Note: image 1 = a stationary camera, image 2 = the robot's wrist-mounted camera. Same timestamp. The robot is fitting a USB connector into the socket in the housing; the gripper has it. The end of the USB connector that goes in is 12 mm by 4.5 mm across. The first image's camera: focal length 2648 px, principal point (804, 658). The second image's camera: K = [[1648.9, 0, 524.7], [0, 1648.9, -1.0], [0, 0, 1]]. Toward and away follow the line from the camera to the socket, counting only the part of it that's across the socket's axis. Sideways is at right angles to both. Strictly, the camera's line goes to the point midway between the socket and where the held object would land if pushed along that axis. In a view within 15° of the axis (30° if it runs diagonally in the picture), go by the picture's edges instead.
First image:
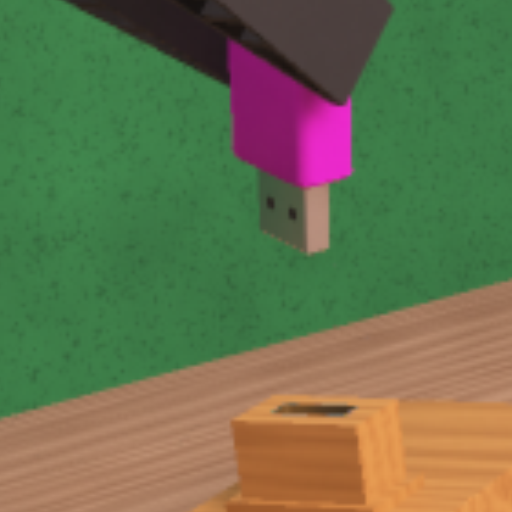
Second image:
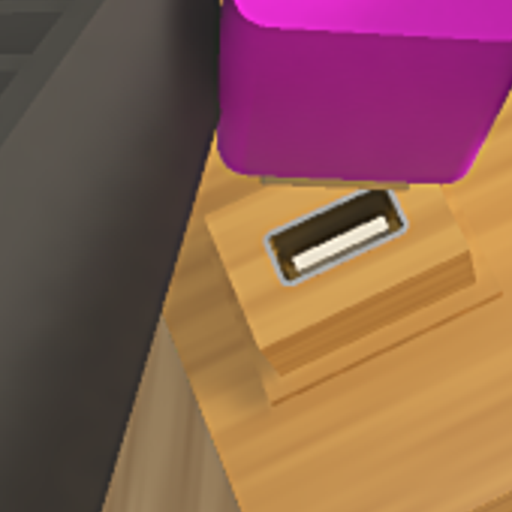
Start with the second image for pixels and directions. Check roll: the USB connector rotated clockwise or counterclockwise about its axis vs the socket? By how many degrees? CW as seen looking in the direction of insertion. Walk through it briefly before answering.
Across its tip, its midline runs from (261, 158) to (409, 165)
Matched to the socket, that would run from (266, 189) to (403, 134)
So it's rolled about 26° clockwise
Answer: 26° clockwise

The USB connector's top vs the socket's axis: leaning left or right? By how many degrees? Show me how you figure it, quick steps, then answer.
Tip at (335, 161)
30 mm back along its center line: (370, 30)
If it were straight, that would be at (276, 15)
The difference has a component of 79.5 px right
At about 15.59 px/mm, that's 79.5 / 15.59 = 5.1 mm
Its top leans asin(5.1 / 30) = 10° that way, so its tip points left
Answer: 10° right

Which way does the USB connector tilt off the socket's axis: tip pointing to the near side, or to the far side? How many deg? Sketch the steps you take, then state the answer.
Tip at (335, 161)
30 mm back along its center line: (370, 30)
If it were straight, that would be at (276, 15)
The difference has a component of 46.1 px to the near side
At about 14.12 px/mm, that's 46.1 / 14.12 = 3.3 mm
Its top leans asin(3.3 / 30) = 6° that way, so its tip points to the far side
Answer: 6° to the far side

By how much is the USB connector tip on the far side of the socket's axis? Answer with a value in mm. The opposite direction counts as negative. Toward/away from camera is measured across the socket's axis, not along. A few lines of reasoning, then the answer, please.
The second image: tip at (335, 161), socket at (336, 232)
The first image: tip at (294, 240), socket at (314, 409)
Let g be the gap along the axis, d the offset away from the second image's camera, and s the offset to the right in the second image
s ≈ 2.5 mm
In the second image it looks 5.2 mm out along the axis: 0.3 g + 0.95 d - 0.02 s = 5.2
In the first image it looks 26.0 mm out along the axis: 0.96 g + 0.23 d - 0.14 s = 26.0
Solving: g = 28.3 mm, d = -3.4 mm
Answer: -3.4

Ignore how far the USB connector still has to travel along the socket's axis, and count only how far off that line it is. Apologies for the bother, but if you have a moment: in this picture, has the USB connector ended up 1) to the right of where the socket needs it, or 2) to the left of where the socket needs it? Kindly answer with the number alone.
1

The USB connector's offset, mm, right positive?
2.5 mm

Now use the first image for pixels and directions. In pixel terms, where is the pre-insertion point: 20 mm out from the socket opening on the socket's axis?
(298, 286)

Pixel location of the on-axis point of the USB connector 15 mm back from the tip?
(291, 146)

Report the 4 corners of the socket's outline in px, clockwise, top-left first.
(271, 413), (287, 404), (357, 406), (342, 415)

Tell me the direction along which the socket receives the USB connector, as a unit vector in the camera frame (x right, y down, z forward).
[0.06, 0.93, 0.37]

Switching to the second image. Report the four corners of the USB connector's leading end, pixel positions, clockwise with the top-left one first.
(262, 131), (410, 139), (408, 192), (259, 185)

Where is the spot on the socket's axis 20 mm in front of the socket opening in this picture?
(306, 169)

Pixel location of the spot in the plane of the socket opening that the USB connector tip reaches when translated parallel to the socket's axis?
(373, 253)

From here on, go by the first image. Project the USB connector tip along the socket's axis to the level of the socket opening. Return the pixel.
(318, 416)
